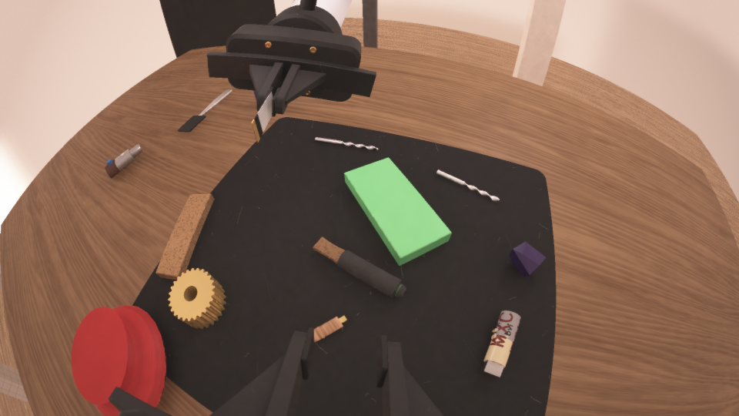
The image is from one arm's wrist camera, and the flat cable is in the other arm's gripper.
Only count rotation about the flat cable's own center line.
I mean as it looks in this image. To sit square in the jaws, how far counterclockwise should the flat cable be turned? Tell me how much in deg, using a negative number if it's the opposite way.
-14.7
